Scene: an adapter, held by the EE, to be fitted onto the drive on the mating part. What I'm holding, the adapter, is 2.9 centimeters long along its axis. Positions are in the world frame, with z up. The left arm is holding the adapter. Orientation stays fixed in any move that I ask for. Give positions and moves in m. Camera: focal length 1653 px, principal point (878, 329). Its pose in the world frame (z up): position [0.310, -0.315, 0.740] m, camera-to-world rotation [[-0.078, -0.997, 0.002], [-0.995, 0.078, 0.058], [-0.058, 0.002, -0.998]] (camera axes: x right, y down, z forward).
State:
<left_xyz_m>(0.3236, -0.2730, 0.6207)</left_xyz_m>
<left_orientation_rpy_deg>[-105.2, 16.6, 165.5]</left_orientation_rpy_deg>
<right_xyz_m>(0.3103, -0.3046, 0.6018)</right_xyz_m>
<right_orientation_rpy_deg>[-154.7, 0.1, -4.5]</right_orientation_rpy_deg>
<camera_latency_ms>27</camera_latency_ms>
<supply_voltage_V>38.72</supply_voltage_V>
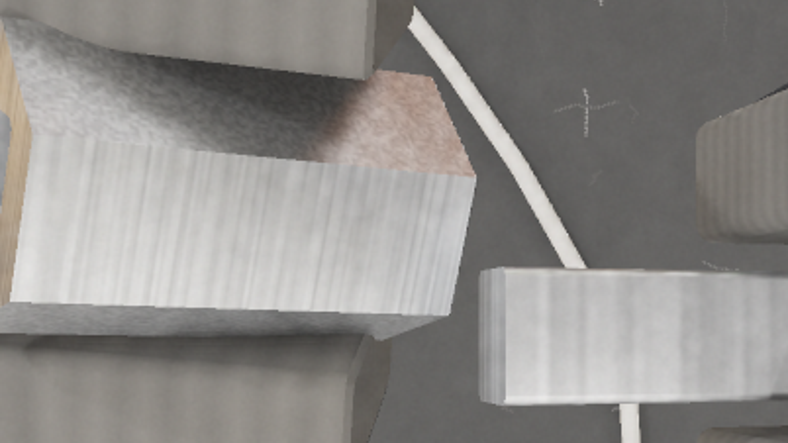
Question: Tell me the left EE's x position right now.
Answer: 0.3236 m

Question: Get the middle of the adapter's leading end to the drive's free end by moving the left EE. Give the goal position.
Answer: (0.3138, -0.2802, 0.6265)
